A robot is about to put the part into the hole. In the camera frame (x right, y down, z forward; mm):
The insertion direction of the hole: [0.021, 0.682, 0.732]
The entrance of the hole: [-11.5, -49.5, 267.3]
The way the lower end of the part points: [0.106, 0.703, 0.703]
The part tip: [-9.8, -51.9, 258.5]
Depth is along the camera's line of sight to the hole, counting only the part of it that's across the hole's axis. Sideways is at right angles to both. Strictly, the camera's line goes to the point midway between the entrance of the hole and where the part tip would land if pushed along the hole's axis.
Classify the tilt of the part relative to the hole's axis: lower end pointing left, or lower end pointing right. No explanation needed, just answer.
right

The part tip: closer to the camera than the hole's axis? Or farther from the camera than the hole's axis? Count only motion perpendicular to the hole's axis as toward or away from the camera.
closer

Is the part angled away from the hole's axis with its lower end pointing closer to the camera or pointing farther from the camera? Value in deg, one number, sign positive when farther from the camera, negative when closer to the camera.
-2

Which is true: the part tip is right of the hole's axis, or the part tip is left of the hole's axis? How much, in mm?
right, 2 mm
